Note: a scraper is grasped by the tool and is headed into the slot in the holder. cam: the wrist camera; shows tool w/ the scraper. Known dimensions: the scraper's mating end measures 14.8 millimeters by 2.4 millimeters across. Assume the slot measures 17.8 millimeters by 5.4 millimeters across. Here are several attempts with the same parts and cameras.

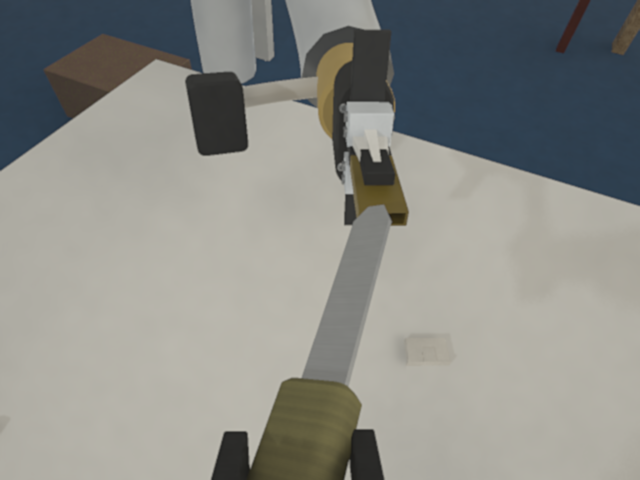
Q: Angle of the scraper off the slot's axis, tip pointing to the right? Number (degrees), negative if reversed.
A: 20
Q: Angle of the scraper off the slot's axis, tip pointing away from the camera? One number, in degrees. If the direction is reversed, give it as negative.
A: -6
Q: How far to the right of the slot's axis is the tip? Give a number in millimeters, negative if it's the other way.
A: -1.6
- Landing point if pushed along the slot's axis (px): [375, 202]
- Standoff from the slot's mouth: 3.2 mm

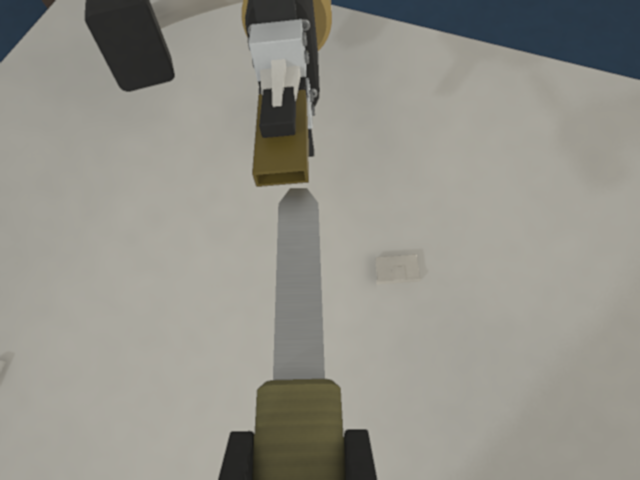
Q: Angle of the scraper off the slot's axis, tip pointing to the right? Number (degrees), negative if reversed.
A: 0
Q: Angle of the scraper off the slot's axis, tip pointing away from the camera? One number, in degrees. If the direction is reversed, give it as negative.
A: 0
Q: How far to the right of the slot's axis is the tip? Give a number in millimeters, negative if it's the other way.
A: 6.6
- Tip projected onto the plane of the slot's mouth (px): [298, 188]
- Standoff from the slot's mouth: 0.2 mm

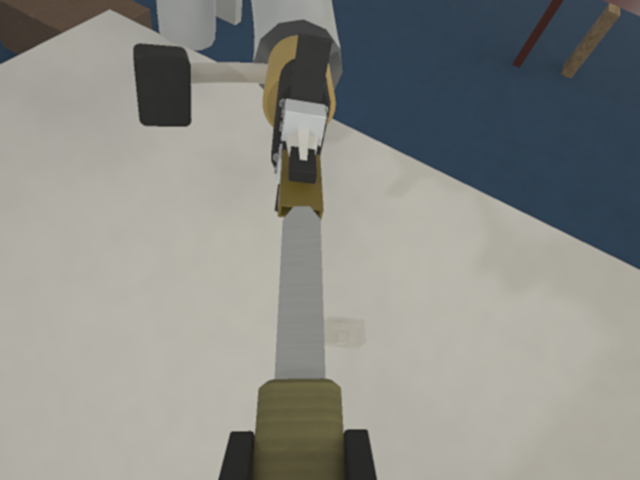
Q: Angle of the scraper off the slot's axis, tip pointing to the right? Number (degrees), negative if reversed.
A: 0
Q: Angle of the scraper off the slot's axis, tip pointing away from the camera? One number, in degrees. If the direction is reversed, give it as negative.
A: -5
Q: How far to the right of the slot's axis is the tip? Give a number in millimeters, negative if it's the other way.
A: 0.6
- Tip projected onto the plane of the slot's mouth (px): [301, 184]
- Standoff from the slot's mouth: 15.5 mm

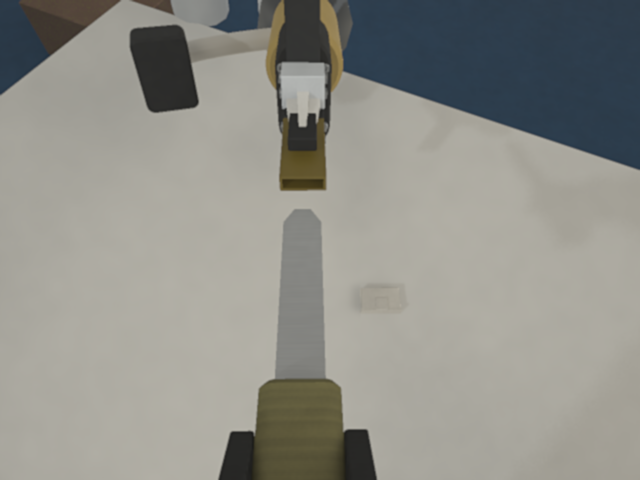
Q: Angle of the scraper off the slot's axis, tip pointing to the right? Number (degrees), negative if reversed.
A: 0
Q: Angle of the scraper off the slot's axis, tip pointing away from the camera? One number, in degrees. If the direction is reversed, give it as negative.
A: 0
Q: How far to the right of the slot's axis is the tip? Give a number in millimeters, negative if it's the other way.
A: 0.0
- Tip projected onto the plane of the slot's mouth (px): [302, 183]
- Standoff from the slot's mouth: 16.3 mm

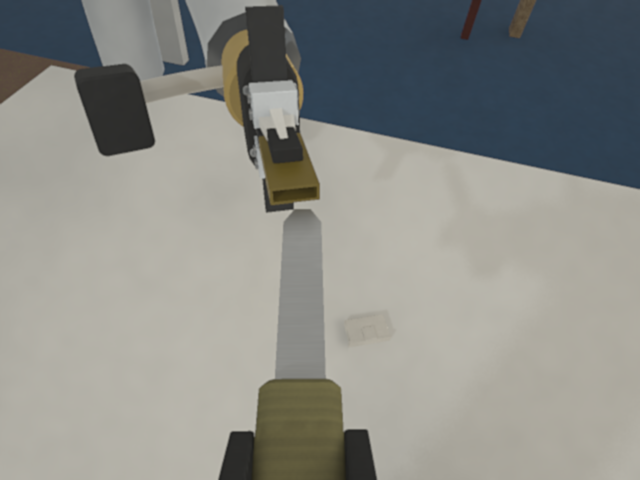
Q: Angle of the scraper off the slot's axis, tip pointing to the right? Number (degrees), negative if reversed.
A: 12
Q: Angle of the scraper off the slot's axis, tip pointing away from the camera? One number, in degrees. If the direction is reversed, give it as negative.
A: -6
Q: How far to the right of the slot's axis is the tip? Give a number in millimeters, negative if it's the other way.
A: 1.1
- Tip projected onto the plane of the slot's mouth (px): [301, 206]
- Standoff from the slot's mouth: 2.5 mm

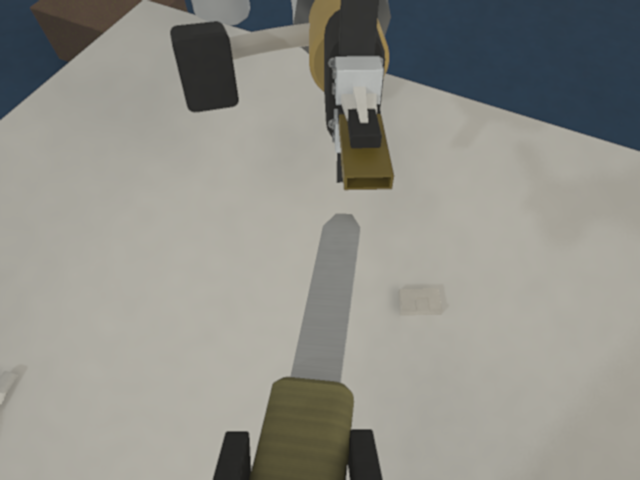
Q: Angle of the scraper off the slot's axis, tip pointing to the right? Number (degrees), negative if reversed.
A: 10
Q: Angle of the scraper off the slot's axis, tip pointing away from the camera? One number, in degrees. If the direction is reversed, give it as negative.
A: 3
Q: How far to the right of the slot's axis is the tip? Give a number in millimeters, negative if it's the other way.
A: -11.4
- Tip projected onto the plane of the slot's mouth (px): [342, 197]
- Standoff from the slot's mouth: 10.7 mm
